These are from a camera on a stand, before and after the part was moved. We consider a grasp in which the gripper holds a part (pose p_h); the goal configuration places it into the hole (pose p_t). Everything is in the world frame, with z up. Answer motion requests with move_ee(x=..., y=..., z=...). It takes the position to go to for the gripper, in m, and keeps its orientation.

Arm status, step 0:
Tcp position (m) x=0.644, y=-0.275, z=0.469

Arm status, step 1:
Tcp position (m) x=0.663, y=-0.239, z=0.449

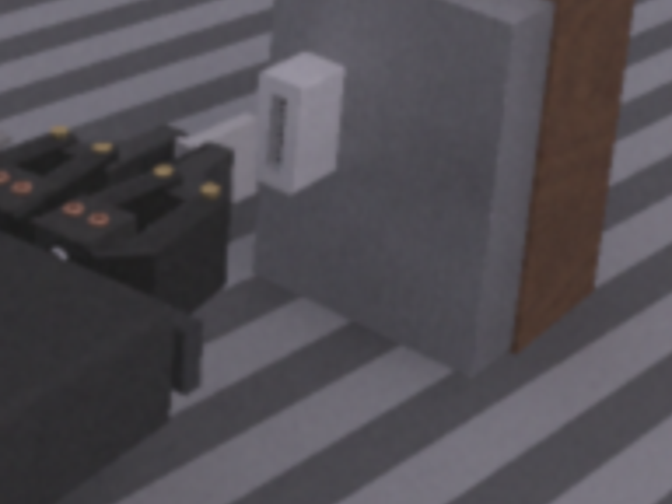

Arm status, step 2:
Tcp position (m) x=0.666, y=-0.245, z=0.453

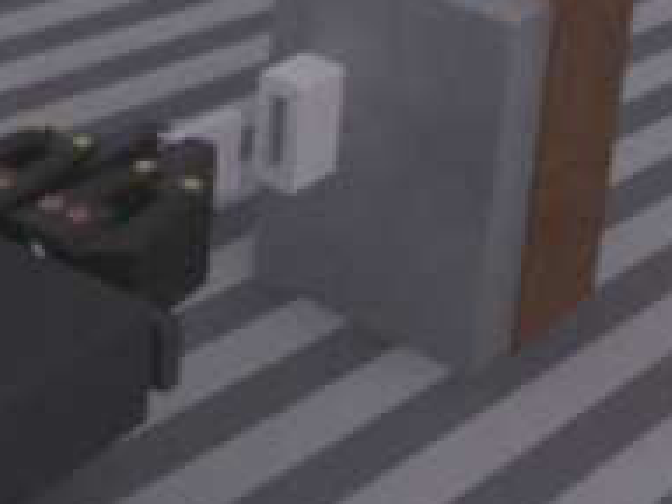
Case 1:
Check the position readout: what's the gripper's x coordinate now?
0.666 m
